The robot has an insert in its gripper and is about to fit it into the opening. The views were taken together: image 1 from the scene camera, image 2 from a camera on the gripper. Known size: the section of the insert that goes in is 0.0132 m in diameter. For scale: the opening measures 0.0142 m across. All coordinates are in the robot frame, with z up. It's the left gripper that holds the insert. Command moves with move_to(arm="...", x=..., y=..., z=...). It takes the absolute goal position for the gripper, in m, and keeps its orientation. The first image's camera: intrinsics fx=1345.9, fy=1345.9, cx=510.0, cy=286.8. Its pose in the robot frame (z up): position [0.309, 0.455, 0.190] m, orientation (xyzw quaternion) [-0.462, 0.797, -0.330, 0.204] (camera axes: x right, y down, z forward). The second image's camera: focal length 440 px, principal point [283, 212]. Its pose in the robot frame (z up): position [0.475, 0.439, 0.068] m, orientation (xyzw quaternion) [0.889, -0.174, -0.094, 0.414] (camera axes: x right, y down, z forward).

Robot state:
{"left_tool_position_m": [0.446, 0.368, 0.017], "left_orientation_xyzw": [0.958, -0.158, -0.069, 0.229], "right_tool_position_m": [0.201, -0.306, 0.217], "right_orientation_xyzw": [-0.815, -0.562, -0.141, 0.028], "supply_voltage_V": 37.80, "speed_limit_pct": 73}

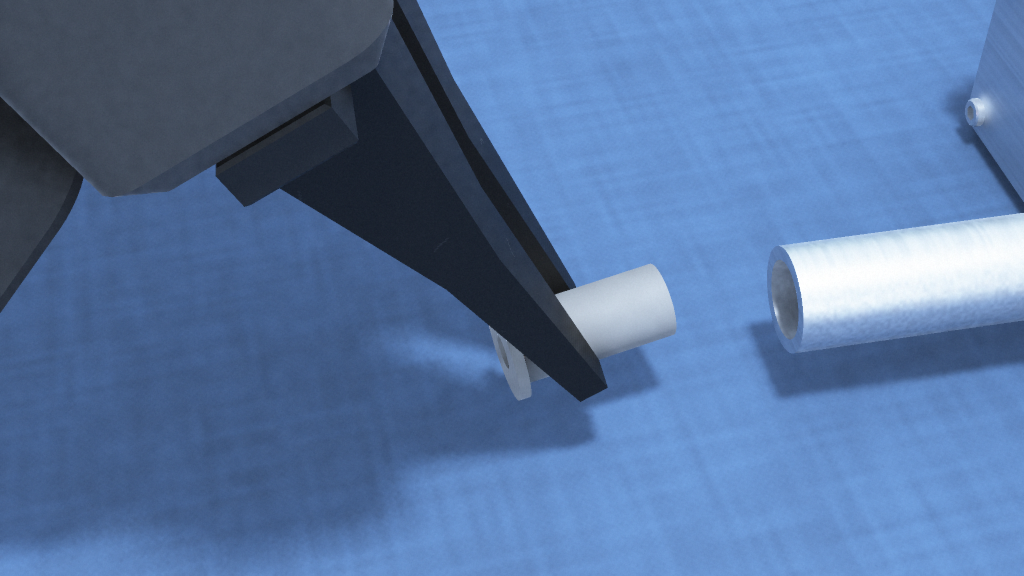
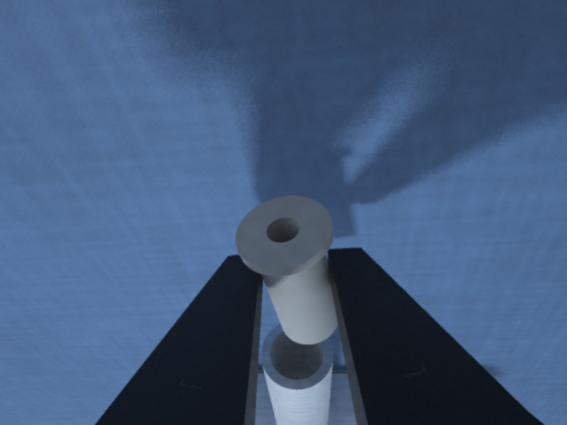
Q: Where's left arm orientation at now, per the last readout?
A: [0.958, -0.158, -0.069, 0.229]

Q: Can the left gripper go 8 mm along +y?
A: move_to(arm="left", x=0.446, y=0.376, z=0.017)
